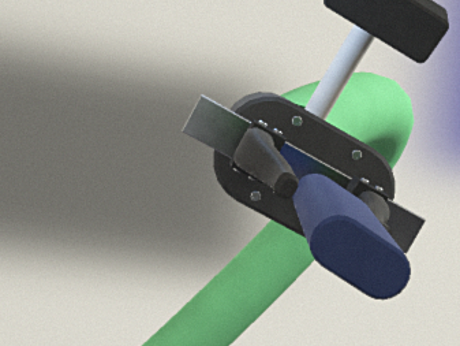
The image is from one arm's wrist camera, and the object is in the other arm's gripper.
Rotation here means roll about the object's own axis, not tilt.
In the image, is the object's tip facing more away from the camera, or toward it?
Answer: Toward
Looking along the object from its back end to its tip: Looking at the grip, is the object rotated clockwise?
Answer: No
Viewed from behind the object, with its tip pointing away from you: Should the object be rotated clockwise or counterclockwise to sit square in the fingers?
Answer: Clockwise
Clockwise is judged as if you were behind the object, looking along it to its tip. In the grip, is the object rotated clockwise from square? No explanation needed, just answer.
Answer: No
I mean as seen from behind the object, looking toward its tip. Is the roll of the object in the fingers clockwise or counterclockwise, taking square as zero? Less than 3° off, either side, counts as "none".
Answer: Counterclockwise
